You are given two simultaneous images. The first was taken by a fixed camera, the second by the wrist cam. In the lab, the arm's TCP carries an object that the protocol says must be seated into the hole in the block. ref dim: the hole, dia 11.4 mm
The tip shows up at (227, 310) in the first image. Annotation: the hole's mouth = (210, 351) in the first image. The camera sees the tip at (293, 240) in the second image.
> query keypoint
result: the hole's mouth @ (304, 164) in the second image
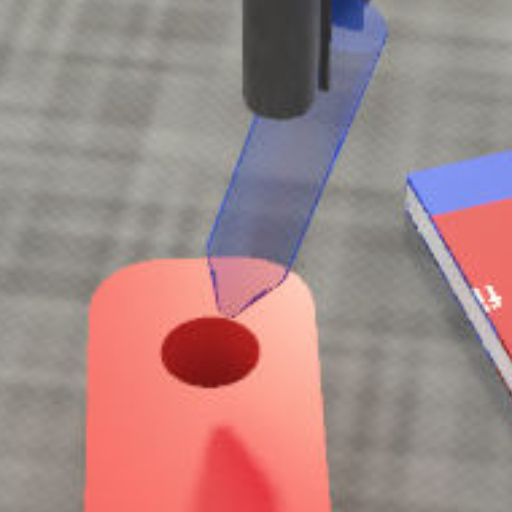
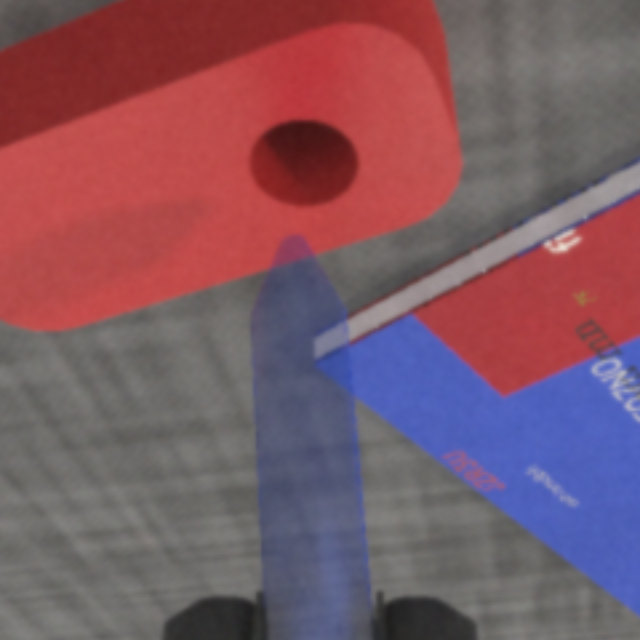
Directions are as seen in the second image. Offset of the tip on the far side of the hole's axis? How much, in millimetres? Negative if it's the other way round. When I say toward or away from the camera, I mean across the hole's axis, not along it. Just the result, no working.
+3
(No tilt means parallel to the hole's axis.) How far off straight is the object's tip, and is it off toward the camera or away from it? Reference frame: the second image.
16°, toward the camera
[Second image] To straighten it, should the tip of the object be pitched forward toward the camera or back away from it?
The tip should be pitched back away from the camera.
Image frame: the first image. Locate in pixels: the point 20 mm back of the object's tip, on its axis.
(277, 182)
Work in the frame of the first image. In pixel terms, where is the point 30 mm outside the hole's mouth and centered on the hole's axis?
(203, 149)
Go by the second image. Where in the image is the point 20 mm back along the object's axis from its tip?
(305, 427)
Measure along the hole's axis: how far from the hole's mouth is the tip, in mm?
8 mm
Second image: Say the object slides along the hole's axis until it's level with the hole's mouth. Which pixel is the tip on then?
(294, 184)
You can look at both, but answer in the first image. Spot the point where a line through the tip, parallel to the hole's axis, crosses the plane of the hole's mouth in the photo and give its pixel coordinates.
(228, 363)
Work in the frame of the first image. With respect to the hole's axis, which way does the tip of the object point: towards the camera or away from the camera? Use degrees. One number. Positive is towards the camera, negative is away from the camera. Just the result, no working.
-2
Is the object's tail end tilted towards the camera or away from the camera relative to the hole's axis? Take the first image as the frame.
towards
